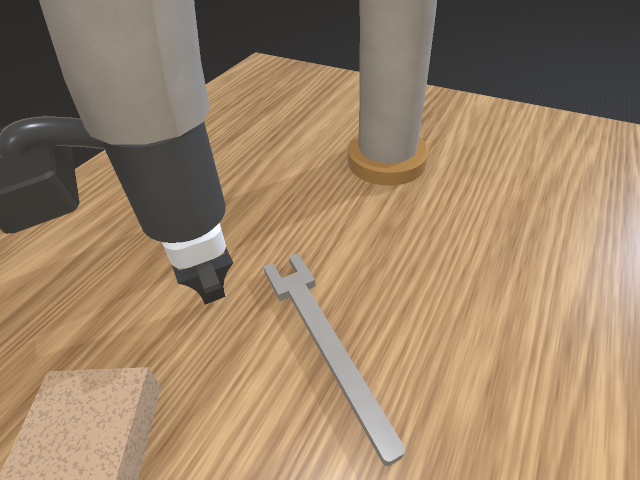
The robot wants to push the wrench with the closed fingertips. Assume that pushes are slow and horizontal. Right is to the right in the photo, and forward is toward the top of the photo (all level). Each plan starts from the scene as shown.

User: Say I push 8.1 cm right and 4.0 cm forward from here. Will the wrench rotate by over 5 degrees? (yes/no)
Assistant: yes

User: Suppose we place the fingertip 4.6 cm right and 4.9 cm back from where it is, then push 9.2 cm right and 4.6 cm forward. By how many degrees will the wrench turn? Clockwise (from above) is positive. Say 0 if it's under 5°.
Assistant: 35

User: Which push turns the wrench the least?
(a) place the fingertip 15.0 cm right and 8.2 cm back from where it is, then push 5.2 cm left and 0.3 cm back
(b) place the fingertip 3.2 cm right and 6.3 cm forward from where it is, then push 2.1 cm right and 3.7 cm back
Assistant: (b)

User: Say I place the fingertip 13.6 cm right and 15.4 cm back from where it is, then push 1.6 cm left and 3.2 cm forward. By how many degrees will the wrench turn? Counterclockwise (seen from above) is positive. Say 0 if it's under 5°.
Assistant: 0

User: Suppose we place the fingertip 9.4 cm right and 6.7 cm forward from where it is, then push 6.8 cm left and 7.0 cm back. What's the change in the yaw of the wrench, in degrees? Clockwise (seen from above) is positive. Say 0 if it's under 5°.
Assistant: -34

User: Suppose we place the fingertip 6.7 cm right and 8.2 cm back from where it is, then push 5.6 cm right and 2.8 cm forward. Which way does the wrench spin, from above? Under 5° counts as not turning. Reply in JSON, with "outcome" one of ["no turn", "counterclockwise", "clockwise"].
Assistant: {"outcome": "counterclockwise"}

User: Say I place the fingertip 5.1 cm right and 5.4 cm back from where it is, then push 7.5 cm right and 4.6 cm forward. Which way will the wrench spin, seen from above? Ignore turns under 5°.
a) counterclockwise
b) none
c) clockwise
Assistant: c

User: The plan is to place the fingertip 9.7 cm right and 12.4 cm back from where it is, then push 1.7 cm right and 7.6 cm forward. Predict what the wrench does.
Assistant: It slides, and turns counterclockwise by about 20° (seen from above).

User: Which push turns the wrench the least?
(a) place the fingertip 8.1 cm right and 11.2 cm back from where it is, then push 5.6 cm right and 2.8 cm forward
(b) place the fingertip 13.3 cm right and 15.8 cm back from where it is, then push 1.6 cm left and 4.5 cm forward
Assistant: (b)
